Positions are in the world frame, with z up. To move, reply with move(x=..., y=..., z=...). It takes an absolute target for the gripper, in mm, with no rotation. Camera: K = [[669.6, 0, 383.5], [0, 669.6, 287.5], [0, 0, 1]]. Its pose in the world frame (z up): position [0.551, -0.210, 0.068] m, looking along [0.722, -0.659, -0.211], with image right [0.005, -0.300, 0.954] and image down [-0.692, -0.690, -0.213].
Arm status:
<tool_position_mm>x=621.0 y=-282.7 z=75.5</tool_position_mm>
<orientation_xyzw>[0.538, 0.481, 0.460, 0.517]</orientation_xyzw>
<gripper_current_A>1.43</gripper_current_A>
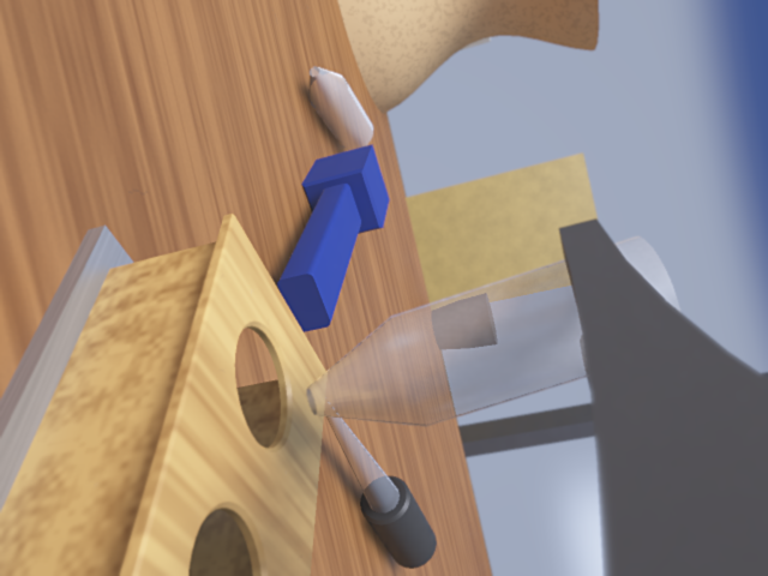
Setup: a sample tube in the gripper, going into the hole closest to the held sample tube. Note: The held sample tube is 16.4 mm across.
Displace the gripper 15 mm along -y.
move(x=621.0, y=-297.7, z=75.5)

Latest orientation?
[0.538, 0.481, 0.460, 0.517]

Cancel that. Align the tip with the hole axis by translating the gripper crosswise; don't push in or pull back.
move(x=626.5, y=-283.6, z=75.5)
